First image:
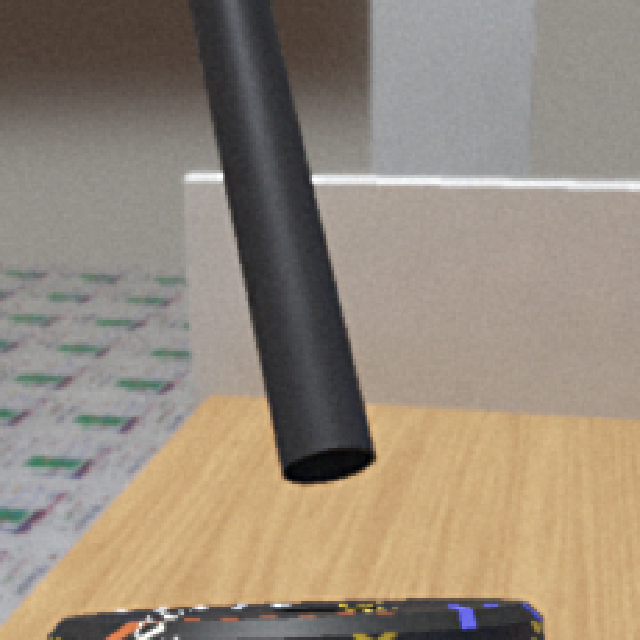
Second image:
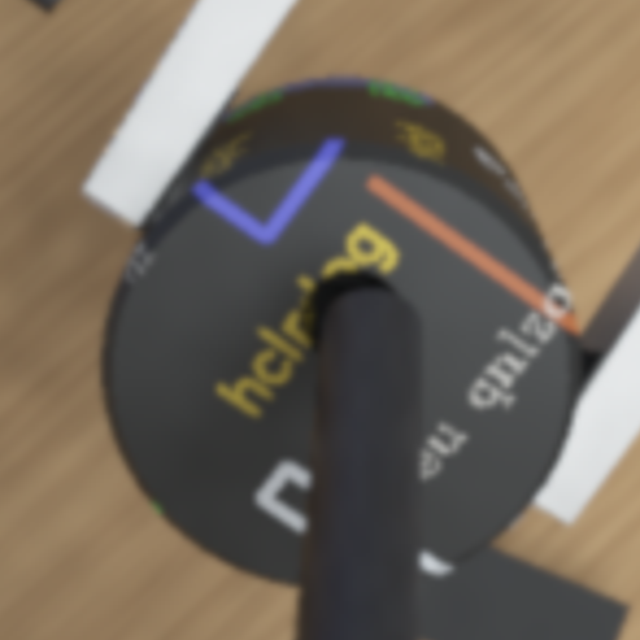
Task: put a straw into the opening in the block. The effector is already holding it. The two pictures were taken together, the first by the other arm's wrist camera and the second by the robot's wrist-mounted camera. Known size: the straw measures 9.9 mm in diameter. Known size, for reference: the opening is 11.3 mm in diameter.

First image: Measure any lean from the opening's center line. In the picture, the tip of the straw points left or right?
right
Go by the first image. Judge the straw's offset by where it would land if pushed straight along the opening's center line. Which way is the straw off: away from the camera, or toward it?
toward
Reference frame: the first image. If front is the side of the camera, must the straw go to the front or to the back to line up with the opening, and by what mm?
To the back, 4.1 mm.
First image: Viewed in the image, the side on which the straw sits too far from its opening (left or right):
Right
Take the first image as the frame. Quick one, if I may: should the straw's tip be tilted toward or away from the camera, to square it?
Away
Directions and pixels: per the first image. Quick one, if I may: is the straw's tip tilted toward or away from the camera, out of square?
Toward
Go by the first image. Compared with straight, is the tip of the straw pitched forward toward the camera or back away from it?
The tip is pitched forward toward the camera.
